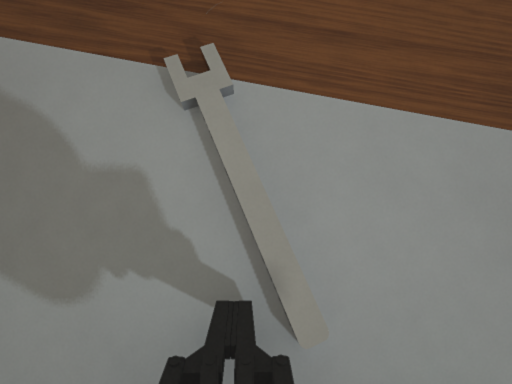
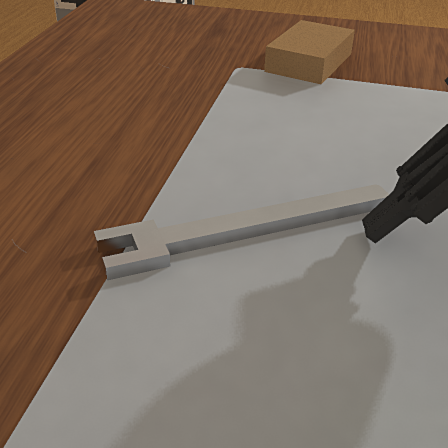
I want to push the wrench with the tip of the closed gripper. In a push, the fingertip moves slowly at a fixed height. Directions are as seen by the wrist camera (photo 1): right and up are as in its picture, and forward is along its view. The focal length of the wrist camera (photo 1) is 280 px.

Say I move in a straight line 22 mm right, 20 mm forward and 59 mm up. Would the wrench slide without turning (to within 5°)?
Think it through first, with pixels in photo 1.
The push goes from (234, 307) to (270, 202).
In photo 1, it goes mostly up.
The center of mass is at (237, 163).
The push's line passes right of the center of mass.
Pushing up, right of the center of mass, turns it counterclockwise.
Answer: No
